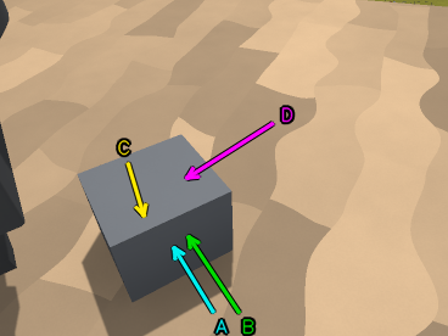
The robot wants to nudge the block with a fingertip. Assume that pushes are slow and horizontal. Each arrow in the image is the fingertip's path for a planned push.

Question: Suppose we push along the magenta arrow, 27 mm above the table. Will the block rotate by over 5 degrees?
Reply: No.
